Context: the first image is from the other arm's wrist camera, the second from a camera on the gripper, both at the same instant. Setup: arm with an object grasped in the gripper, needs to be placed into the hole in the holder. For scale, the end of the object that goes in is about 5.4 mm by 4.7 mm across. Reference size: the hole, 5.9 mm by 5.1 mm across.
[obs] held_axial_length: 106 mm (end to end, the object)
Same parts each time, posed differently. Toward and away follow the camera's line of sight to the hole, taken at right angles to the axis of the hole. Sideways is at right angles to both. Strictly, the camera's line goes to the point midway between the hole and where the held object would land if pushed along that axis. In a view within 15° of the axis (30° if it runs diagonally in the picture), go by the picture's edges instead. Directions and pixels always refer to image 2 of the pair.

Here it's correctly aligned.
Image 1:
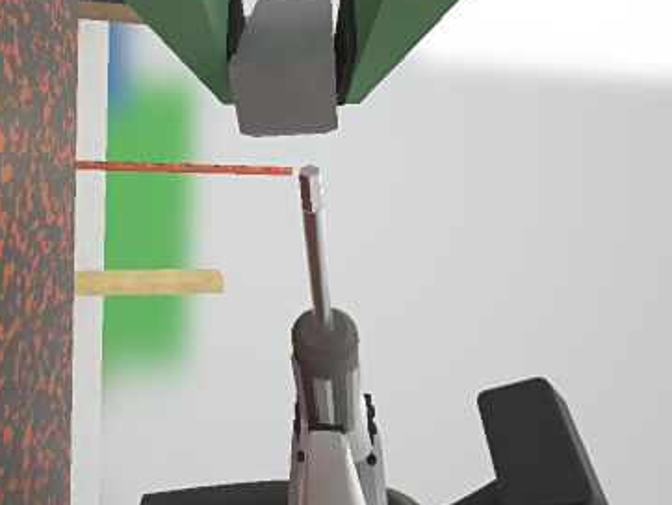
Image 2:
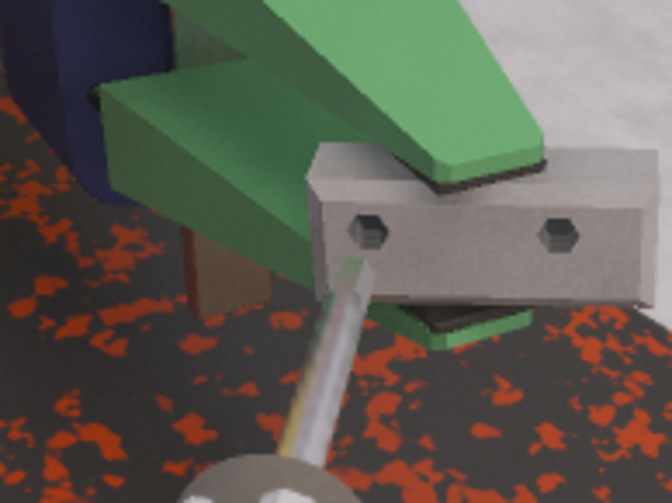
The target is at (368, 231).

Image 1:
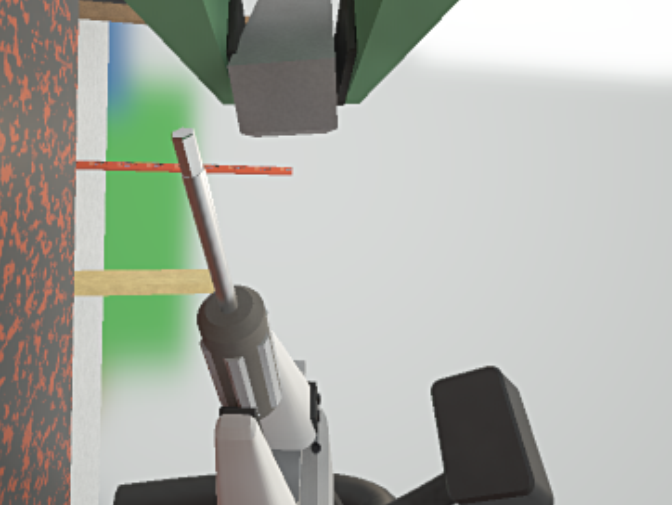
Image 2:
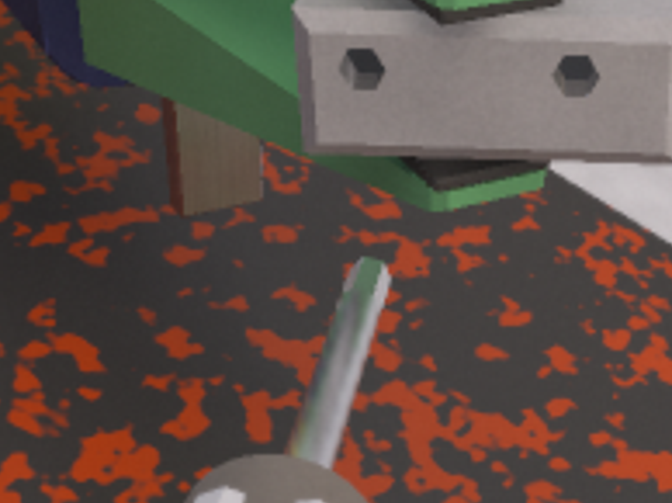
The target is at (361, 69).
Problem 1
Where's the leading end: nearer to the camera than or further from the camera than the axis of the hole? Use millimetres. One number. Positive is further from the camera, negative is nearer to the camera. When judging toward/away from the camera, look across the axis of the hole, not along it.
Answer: 24.7

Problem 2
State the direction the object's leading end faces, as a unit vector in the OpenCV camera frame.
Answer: [0.02, -0.56, 0.83]

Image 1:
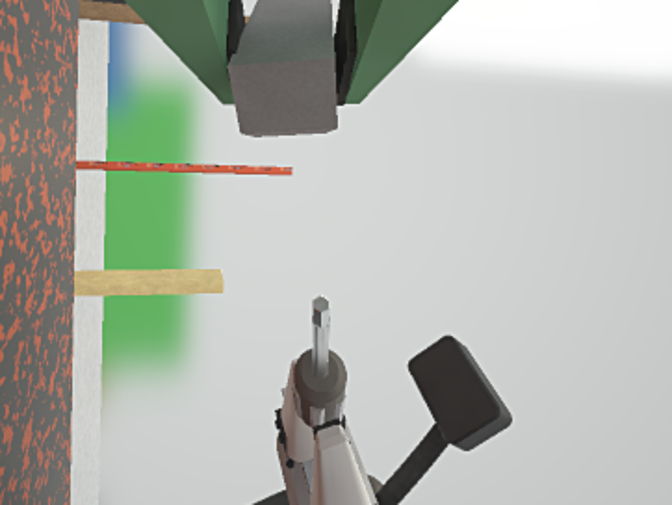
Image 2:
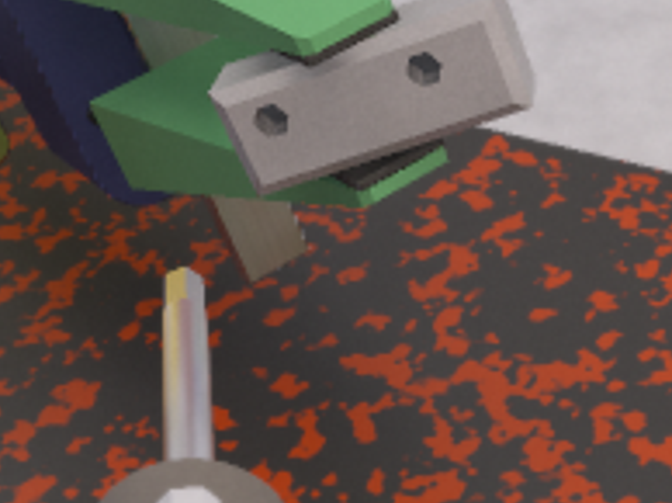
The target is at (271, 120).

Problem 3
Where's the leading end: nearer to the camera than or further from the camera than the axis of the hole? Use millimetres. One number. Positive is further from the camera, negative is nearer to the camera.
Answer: 1.1

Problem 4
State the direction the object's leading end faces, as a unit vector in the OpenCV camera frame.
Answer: [-0.23, -0.54, 0.81]

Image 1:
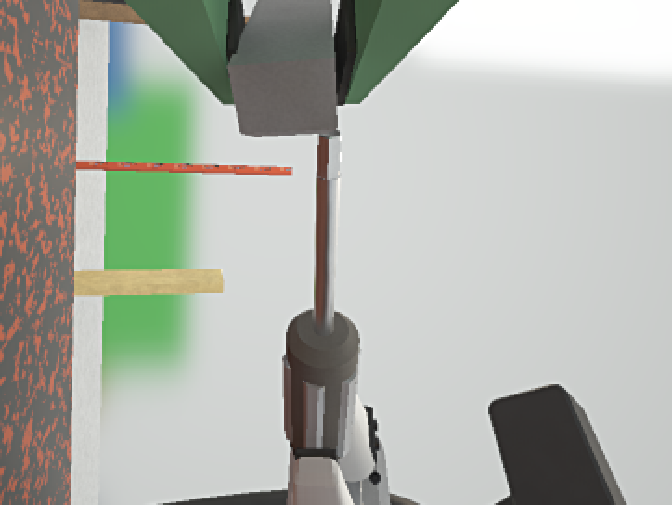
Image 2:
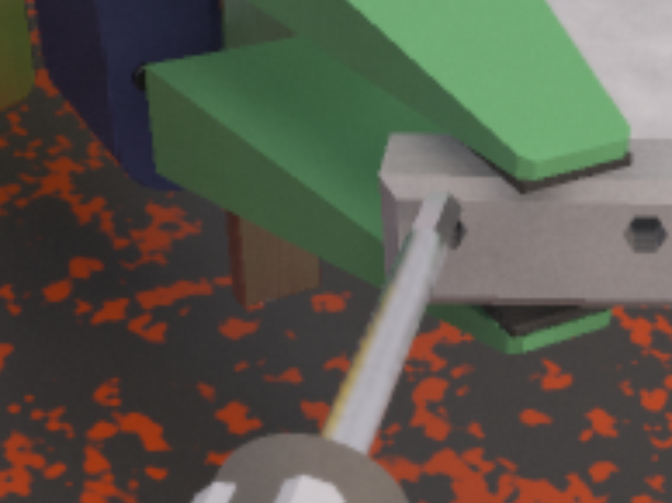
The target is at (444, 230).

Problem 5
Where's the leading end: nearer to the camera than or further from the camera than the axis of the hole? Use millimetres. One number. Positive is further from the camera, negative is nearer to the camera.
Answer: -4.9

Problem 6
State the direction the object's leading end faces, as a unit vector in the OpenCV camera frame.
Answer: [0.13, -0.64, 0.76]

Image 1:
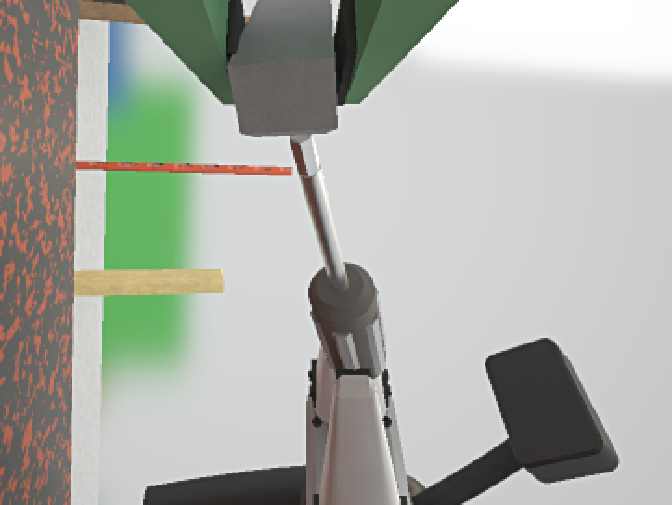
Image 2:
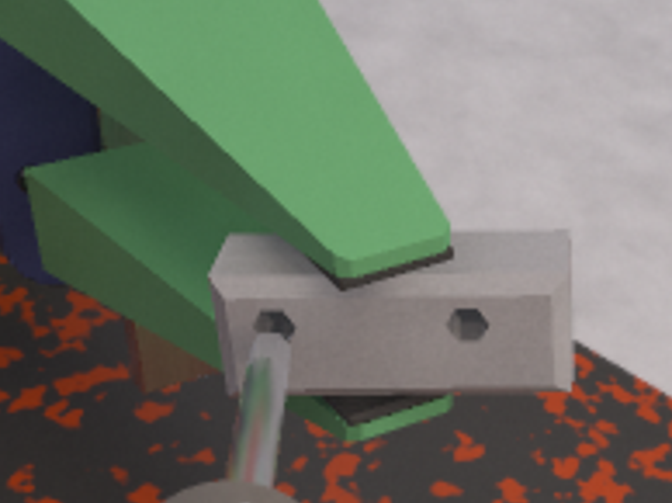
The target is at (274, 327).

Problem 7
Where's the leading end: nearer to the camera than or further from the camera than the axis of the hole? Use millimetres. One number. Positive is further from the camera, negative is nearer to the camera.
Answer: 1.1

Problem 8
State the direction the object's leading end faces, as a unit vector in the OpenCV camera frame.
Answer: [-0.13, -0.46, 0.88]
